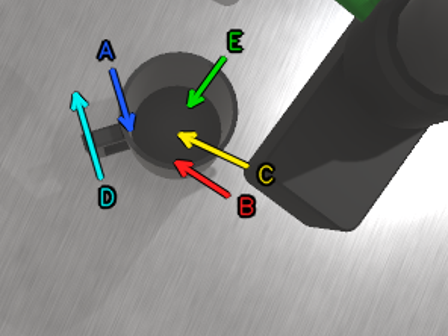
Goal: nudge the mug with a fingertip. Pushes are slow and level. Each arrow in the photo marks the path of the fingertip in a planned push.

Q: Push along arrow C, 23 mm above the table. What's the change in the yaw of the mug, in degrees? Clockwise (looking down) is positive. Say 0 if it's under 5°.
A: 0

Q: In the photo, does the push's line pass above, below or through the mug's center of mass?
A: Through it

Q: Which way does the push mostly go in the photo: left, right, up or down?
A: left

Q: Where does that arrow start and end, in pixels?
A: From (246, 166) to (180, 134)
